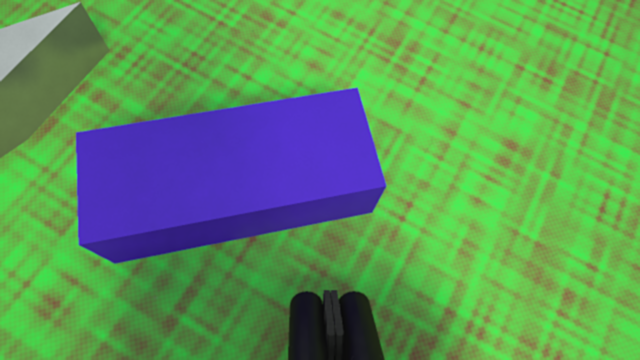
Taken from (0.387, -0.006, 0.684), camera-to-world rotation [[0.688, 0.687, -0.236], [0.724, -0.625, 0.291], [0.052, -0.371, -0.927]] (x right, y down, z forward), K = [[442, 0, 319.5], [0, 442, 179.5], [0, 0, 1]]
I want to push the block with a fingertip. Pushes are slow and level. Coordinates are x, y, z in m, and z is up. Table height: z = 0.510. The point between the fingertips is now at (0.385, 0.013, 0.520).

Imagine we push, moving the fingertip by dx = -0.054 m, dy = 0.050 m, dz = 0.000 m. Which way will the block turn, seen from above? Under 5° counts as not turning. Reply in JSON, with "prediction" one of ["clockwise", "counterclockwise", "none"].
{"prediction": "counterclockwise"}
